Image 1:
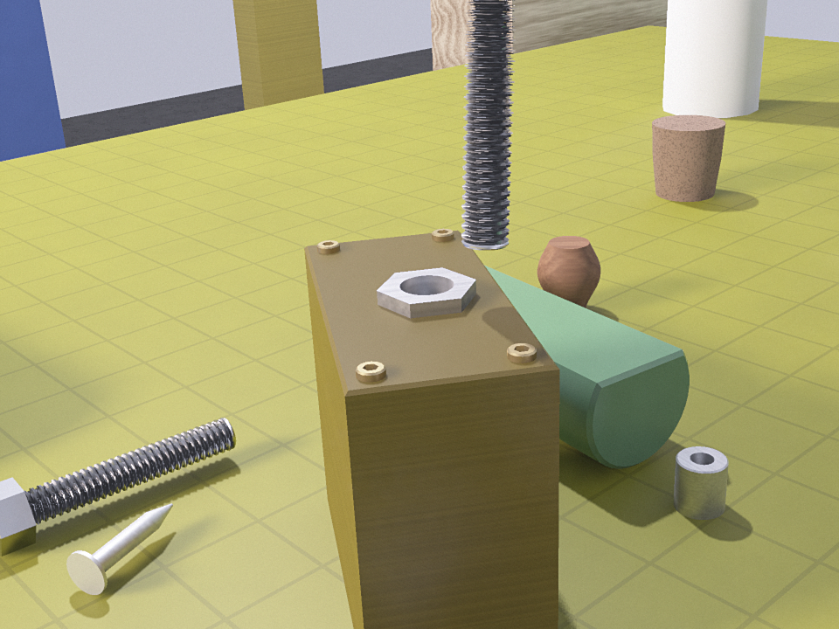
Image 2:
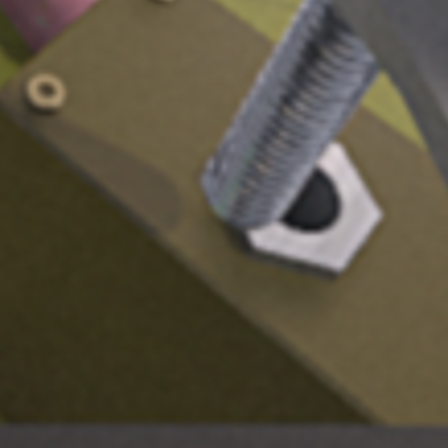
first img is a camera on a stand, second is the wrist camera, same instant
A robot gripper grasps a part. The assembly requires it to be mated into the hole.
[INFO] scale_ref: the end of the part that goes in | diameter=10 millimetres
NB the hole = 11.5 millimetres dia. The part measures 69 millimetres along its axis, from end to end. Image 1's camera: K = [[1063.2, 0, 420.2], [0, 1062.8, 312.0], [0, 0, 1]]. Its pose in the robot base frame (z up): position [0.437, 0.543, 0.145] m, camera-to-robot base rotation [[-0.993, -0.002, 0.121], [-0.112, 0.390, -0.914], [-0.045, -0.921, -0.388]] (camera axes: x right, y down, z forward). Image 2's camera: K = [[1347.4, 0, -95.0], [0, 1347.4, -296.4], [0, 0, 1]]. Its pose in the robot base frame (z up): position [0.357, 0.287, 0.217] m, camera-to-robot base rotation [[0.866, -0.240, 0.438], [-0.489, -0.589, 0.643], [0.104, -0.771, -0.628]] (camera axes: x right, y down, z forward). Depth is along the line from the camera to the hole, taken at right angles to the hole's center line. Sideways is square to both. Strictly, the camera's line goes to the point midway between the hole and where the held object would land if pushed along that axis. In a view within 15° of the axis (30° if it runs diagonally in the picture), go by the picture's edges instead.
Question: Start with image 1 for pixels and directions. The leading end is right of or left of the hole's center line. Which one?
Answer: Right
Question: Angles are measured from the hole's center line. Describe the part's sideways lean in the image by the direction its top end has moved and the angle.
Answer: Right, 3°
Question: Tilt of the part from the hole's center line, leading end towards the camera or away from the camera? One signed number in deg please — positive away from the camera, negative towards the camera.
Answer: -5
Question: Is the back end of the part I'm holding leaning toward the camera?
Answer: No.
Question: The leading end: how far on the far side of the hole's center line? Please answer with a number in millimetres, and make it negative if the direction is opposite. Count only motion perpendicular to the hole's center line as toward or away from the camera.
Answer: -1
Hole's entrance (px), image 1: [426, 285]
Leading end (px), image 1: [485, 244]
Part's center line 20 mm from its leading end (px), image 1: [487, 147]
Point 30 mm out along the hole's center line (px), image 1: [420, 144]
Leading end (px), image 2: [242, 192]
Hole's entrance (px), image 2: [298, 193]
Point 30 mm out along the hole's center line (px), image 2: [372, 52]
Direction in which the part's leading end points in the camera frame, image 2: [-0.11, 0.70, 0.70]
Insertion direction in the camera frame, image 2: [-0.10, 0.77, 0.63]
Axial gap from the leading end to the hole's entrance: 9 mm
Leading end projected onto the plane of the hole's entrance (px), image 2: [224, 230]
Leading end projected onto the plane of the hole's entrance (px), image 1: [485, 285]
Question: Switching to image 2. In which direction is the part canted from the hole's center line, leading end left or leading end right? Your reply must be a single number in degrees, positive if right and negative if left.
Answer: -4
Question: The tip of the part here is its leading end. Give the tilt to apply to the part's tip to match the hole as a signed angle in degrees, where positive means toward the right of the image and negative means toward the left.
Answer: +4°
